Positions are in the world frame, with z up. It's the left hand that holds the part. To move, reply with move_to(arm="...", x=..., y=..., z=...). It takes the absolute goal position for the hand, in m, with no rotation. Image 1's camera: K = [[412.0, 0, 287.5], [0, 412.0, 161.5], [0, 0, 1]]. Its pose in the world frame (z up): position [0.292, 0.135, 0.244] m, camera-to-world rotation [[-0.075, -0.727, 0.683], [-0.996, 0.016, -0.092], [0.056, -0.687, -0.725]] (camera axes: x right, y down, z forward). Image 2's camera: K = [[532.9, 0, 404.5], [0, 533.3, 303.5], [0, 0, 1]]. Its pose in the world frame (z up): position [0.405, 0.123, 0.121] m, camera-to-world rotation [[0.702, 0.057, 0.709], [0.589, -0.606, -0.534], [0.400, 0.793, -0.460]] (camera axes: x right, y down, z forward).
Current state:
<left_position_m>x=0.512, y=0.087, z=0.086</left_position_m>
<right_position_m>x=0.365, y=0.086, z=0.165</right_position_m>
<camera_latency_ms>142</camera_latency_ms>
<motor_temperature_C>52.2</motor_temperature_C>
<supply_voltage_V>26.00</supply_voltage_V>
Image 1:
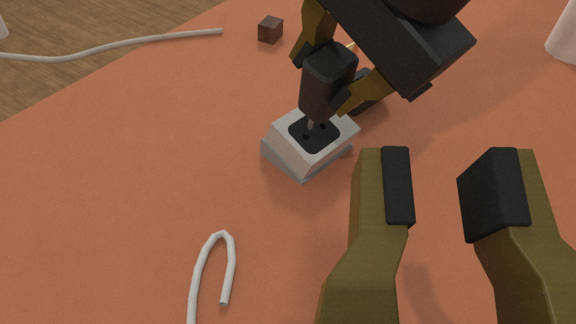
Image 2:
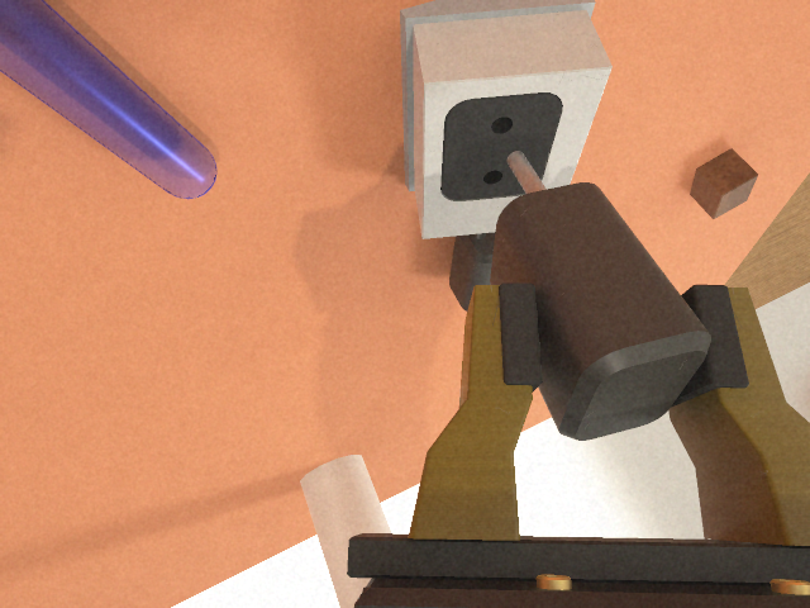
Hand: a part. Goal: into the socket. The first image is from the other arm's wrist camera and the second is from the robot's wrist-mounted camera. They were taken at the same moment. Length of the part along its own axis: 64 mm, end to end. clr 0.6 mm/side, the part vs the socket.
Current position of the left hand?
x=0.512, y=0.087, z=0.086

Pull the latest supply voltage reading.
26.00 V

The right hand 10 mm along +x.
move_to(arm="right", x=0.375, y=0.086, z=0.165)

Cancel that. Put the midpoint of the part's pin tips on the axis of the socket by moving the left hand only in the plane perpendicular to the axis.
move_to(arm="left", x=0.511, y=0.086, z=0.086)
